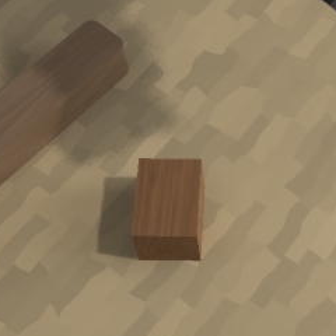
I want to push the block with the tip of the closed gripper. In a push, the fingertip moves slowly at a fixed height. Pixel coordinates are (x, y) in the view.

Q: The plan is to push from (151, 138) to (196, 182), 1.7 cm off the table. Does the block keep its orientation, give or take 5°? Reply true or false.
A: false
